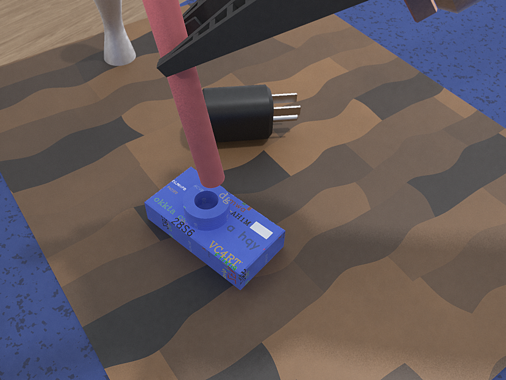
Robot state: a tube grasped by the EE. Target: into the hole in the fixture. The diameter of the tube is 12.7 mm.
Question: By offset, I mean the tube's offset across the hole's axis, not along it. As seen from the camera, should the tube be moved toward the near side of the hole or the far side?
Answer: near
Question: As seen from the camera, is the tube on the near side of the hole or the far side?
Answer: far
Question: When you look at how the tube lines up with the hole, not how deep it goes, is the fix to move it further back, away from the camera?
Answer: No
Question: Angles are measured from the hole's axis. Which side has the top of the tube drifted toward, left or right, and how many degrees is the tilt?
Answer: Left, 9°
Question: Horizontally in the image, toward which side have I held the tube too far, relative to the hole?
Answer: The right.
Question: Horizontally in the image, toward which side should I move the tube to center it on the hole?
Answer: The left.
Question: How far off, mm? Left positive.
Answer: -3.9 mm
